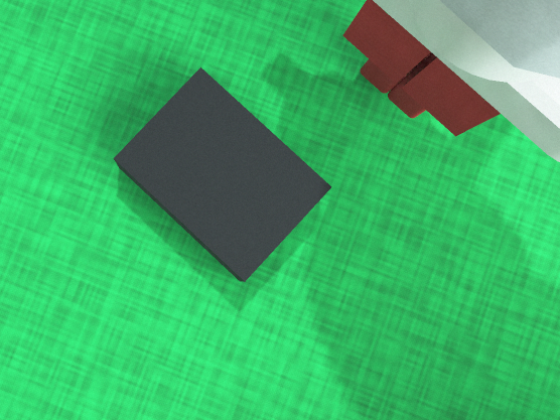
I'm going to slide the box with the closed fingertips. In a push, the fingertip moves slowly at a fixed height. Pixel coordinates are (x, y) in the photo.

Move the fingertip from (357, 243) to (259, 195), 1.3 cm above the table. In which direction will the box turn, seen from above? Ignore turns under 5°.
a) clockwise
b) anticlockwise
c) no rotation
c
